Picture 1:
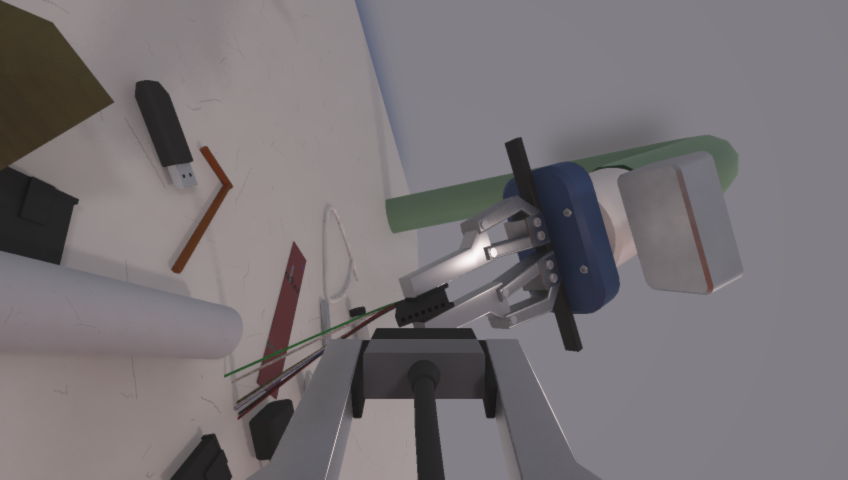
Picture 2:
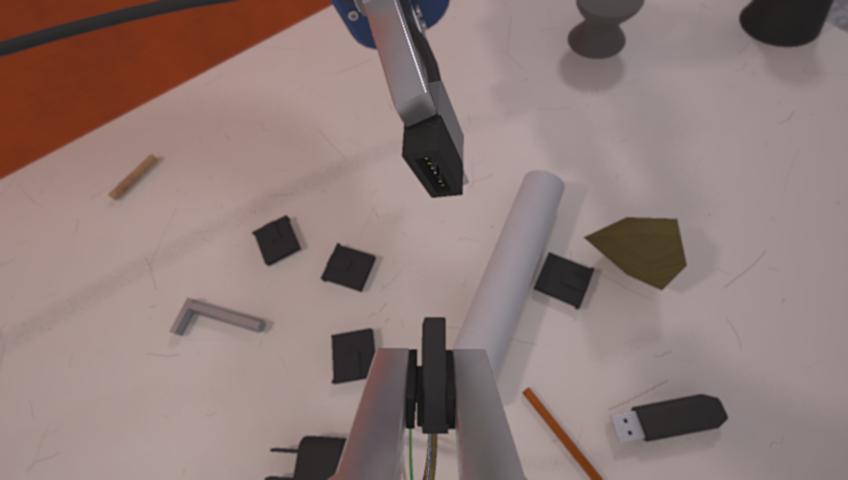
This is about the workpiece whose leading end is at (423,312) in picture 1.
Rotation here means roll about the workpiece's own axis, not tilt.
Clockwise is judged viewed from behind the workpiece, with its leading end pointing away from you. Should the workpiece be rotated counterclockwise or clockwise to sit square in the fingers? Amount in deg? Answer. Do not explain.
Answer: 3° counterclockwise

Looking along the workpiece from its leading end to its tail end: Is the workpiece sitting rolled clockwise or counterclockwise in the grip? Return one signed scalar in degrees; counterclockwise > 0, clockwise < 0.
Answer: 3

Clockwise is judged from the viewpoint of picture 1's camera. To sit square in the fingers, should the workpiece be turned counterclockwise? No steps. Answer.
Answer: No

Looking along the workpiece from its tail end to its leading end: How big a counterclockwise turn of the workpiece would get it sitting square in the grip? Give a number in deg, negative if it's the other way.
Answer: 3
